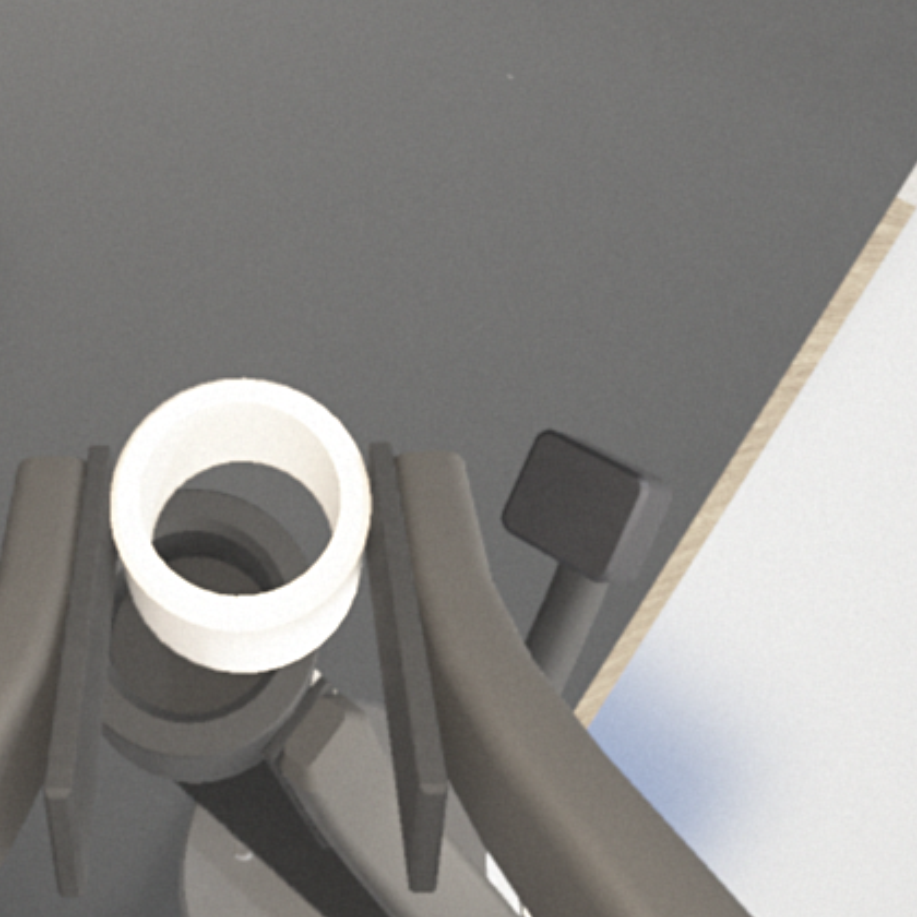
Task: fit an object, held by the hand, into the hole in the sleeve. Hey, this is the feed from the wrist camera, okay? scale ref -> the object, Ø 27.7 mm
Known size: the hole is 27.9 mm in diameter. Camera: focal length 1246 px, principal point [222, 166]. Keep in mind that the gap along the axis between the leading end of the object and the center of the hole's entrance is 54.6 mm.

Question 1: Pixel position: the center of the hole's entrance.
[191, 615]
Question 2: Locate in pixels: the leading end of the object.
[242, 548]
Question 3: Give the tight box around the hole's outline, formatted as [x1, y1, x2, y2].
[102, 527, 280, 711]
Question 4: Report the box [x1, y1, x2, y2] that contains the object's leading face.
[125, 437, 360, 671]
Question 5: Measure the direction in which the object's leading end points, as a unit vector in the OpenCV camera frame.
[0.03, 0.58, 0.81]
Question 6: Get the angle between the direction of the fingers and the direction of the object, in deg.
66 deg
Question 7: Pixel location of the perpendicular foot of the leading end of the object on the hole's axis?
[173, 497]
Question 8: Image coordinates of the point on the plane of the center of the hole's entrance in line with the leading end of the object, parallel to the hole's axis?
[243, 656]
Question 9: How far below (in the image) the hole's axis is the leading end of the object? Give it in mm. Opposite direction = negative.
6.1
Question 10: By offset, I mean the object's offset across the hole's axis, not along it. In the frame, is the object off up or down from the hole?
down
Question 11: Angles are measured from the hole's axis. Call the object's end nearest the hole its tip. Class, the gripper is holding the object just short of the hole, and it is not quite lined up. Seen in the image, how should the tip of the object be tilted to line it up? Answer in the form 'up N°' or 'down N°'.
up 2°
